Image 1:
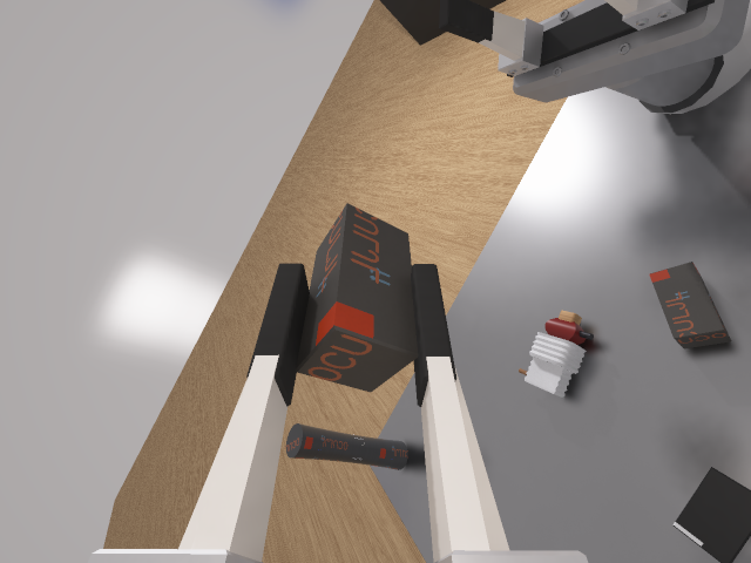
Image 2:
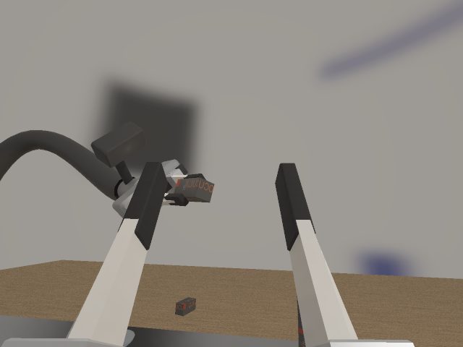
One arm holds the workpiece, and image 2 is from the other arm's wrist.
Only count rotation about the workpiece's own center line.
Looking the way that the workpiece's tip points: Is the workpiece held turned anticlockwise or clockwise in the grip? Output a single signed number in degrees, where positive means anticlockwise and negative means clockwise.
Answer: -31
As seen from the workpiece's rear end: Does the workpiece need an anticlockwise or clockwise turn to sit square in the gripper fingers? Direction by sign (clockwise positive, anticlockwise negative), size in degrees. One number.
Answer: -31
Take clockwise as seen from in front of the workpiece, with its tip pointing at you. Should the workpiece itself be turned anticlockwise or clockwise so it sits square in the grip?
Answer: clockwise
